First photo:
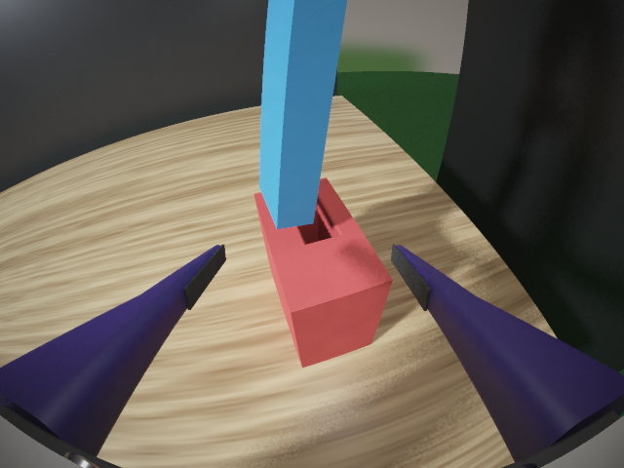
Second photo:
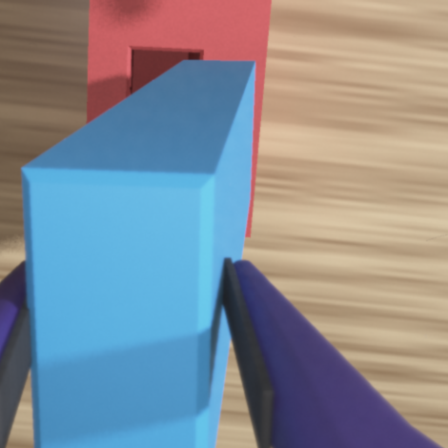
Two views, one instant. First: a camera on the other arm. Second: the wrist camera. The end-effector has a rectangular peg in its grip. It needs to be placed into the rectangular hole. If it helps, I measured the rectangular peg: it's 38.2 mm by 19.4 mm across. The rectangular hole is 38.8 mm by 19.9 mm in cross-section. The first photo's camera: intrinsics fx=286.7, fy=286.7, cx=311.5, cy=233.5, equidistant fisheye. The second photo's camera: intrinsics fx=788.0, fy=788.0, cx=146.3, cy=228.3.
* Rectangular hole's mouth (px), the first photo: [311, 216]
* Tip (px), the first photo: [284, 205]
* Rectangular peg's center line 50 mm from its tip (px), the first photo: [290, 119]
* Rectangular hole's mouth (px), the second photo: [162, 118]
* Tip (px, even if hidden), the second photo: [218, 129]
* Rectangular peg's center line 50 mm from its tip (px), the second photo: [201, 165]
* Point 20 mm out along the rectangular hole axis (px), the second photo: [163, 129]
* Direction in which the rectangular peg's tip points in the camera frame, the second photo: [0.16, -0.28, 0.95]
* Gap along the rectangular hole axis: 12.2 mm
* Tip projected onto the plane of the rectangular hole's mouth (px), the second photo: [214, 122]
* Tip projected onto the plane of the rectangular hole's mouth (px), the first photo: [286, 222]
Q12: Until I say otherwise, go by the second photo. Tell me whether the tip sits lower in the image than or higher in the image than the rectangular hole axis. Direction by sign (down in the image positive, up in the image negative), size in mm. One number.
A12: 1.2
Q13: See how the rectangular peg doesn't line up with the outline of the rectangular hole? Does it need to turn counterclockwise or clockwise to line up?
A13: clockwise
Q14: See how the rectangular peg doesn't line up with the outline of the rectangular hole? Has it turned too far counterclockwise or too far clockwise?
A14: counterclockwise
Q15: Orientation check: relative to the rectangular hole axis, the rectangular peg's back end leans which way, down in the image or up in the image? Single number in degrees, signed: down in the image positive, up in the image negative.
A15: 0
